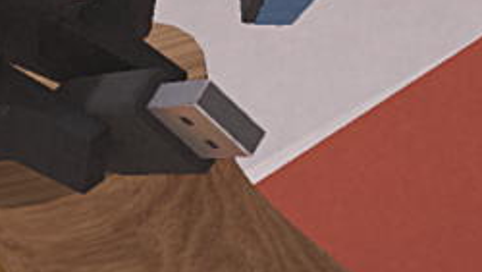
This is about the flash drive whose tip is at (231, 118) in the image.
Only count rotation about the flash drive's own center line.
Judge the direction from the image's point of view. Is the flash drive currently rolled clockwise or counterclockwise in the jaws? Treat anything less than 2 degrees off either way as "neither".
Counterclockwise
